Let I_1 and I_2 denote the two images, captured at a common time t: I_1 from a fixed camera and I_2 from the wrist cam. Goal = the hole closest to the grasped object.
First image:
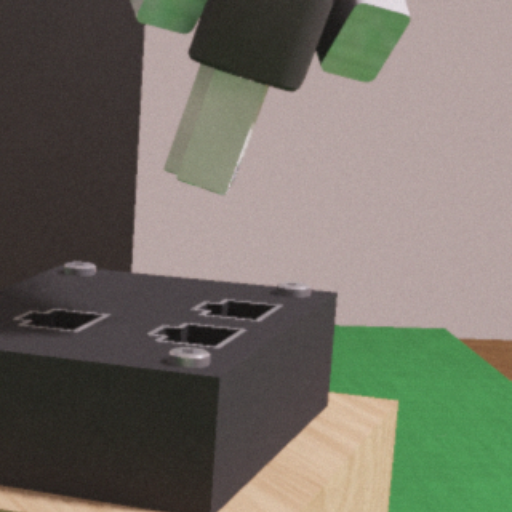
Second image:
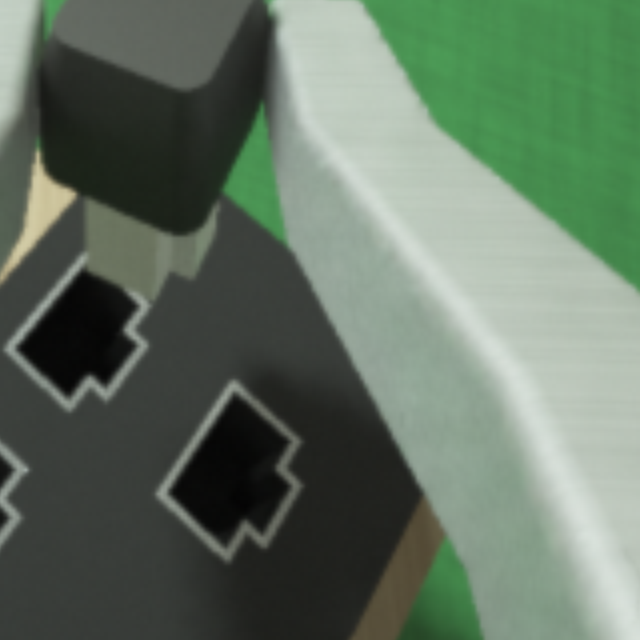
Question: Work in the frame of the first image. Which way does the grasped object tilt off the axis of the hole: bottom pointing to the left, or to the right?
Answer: left
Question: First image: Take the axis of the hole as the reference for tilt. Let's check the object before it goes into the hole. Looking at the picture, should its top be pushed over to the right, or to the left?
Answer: Left
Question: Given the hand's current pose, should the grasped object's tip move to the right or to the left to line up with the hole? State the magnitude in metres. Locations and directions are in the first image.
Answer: right, 0.001 m
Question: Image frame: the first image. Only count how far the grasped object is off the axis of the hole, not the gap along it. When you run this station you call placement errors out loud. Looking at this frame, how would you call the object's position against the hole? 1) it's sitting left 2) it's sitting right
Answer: 1
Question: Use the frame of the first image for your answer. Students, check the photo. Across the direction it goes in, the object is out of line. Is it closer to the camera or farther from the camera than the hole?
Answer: Closer
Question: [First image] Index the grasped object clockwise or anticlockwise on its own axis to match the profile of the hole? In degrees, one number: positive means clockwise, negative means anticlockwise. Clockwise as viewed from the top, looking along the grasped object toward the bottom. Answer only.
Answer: +10
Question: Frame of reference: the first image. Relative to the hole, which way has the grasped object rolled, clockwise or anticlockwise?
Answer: anticlockwise
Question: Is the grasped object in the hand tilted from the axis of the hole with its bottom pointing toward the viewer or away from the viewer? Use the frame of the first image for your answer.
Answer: away
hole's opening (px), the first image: x=201, y=335
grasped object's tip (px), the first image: x=205, y=181
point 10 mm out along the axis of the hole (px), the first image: x=206, y=262
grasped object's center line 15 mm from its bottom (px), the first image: x=245, y=71
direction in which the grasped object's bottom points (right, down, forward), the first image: [-0.26, 0.90, 0.36]
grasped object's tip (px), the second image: x=147, y=233
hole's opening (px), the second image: x=79, y=326
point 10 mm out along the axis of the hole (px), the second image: x=101, y=295
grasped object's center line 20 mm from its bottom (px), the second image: x=154, y=99
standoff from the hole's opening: 0.021 m
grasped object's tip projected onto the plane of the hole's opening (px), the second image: x=95, y=306
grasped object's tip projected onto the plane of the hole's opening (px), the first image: x=195, y=339
